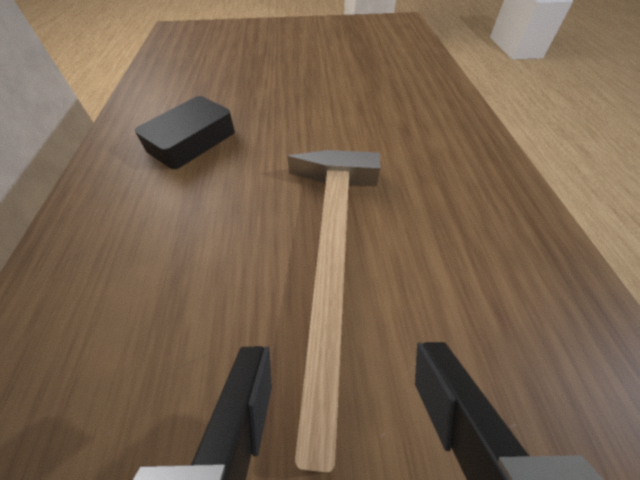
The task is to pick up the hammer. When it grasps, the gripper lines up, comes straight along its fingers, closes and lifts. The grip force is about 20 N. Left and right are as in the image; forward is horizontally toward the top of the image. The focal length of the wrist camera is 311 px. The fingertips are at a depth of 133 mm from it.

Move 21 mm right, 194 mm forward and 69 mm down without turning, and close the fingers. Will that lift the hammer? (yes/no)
yes

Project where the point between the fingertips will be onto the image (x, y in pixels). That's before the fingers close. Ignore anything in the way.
[352, 179]

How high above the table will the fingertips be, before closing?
14 mm
